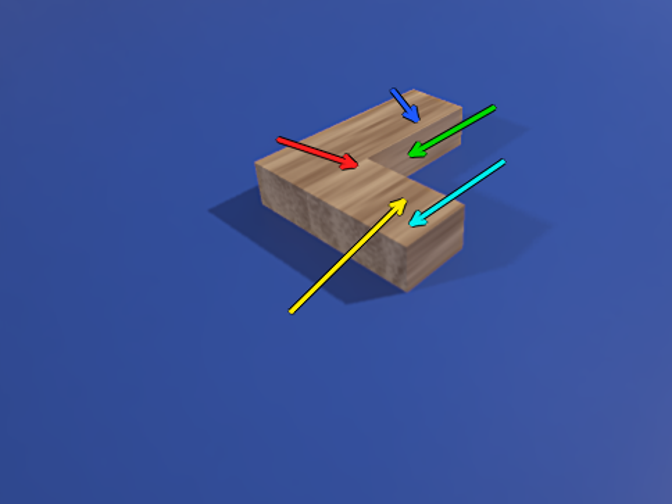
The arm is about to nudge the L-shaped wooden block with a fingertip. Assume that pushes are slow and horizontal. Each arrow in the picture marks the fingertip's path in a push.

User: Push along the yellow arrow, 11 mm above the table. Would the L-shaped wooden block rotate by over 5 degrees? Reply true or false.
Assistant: true
